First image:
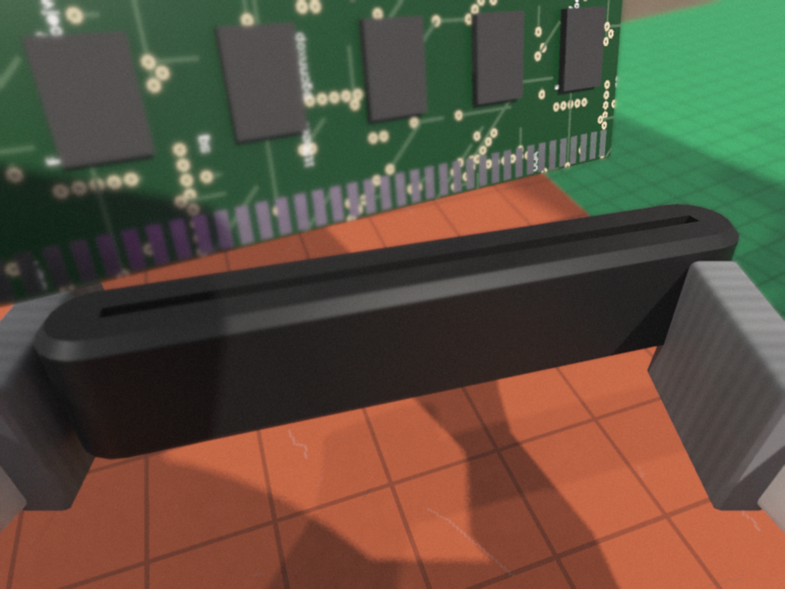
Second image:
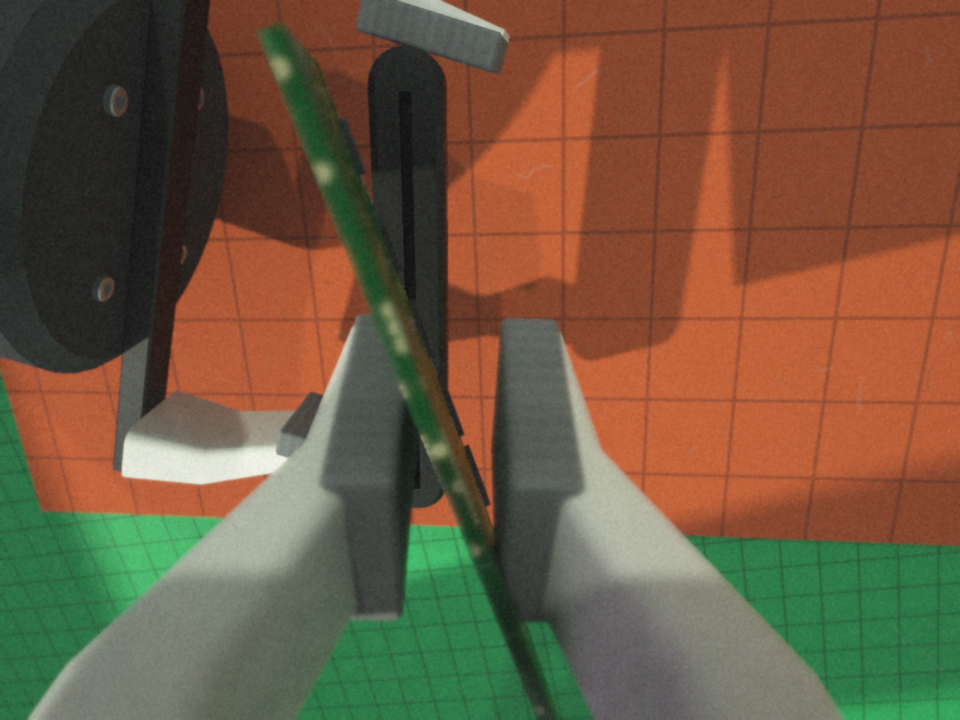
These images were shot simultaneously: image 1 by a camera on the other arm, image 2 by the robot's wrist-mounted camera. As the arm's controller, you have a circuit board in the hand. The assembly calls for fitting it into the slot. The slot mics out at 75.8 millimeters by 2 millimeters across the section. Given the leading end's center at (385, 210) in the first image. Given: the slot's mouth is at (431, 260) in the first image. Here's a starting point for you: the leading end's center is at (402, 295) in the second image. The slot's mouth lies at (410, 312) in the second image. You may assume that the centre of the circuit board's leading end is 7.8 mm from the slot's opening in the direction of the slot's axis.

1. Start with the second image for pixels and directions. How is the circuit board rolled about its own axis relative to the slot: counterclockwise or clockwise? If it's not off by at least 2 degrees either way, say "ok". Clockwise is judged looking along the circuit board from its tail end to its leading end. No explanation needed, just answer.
Counterclockwise
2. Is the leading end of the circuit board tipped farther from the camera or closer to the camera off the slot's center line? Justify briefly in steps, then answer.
Leading end at (402, 295)
50 mm back along its center line: (440, 426)
If it were straight, that would be at (357, 432)
The difference has a component of 23.9 px closer to the camera
At about 8.59 px/mm, that's 23.9 / 8.59 = 2.8 mm
Its tail end leans asin(2.8 / 50) = 3° that way, so its leading end points farther from the camera
So: Farther
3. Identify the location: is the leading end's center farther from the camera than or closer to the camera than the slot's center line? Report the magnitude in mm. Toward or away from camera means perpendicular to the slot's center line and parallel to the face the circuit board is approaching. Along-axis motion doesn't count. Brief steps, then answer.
The second image: leading end at (402, 295), slot at (410, 312)
The first image: leading end at (385, 210), slot at (431, 260)
Let g be the gap along the axis, d the offset away from the second image's camera, and s the offset to the right in the second image
s ≈ -2.4 mm
In the second image it looks -2.6 mm out along the axis: 0.32 g + 0.95 d + 0.03 s = -2.6
In the first image it looks 5.5 mm out along the axis: 0.87 g + 0.02 d + 0.49 s = 5.5
Solving: g = 7.8 mm, d = -5.3 mm
So: Closer, 5.3 mm
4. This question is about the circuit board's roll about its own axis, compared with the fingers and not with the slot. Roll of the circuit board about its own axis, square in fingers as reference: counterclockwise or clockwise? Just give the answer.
Counterclockwise
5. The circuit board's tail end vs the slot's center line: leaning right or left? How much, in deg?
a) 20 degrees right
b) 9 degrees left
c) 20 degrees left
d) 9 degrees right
d
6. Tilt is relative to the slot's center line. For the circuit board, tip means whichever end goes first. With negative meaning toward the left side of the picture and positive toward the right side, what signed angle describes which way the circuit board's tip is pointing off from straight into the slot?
-9°
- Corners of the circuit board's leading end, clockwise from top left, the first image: (13, 298), (593, 157), (603, 158), (13, 304)
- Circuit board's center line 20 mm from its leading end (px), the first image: (368, 10)
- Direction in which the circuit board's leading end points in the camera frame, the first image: [0.08, 0.91, 0.40]
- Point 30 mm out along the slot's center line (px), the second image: (394, 376)
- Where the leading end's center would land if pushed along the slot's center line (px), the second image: (405, 282)
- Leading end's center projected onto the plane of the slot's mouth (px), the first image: (387, 270)
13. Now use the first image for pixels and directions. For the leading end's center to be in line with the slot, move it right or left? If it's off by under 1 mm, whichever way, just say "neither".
Right
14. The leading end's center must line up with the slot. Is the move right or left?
Right
